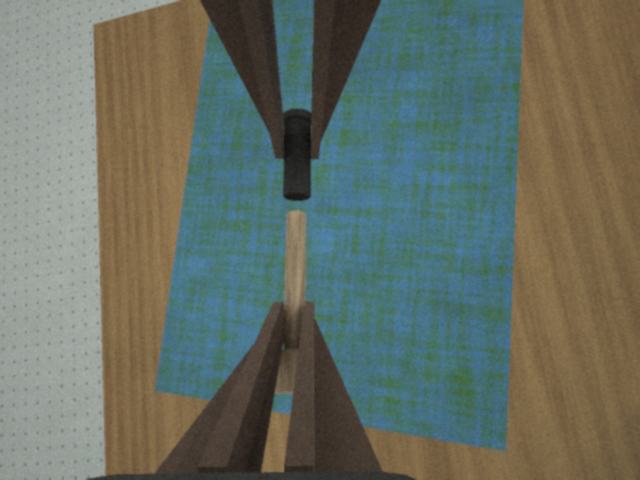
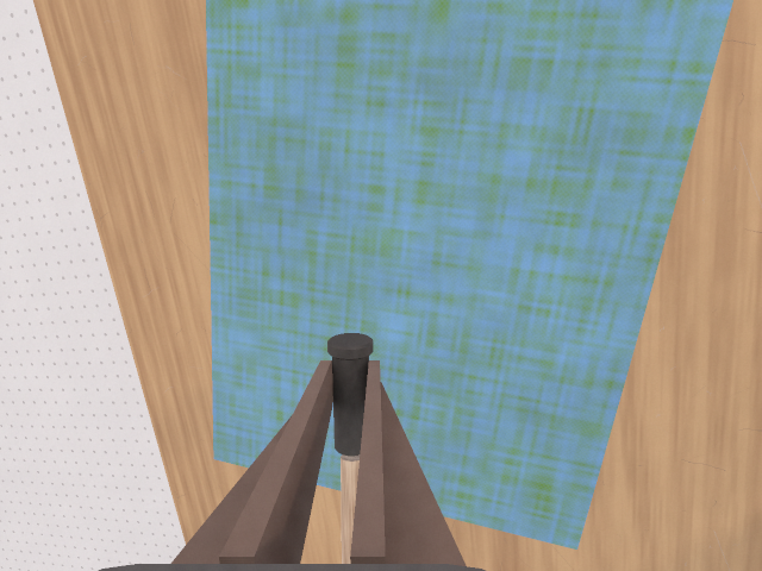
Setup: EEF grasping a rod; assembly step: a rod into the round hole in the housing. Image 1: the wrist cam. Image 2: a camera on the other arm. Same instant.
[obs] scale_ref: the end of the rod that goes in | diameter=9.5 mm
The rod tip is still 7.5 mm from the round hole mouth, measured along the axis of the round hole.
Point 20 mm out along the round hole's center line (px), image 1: (296, 237)
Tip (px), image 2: (352, 456)
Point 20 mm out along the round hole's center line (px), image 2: (353, 492)
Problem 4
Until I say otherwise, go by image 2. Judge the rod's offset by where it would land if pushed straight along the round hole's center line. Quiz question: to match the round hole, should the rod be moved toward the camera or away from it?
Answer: Toward it
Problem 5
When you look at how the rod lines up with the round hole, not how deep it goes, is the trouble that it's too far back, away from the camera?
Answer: Yes
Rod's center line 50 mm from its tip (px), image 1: (294, 316)
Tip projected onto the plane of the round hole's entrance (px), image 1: (296, 200)
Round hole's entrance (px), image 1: (296, 197)
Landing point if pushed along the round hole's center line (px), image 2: (352, 439)
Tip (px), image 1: (296, 215)
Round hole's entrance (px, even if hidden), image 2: (352, 446)
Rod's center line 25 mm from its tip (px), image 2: (353, 519)
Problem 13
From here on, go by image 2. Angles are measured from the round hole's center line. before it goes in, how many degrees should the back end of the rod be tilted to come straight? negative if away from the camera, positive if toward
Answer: -12°
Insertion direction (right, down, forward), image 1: [0.00, -0.98, 0.20]
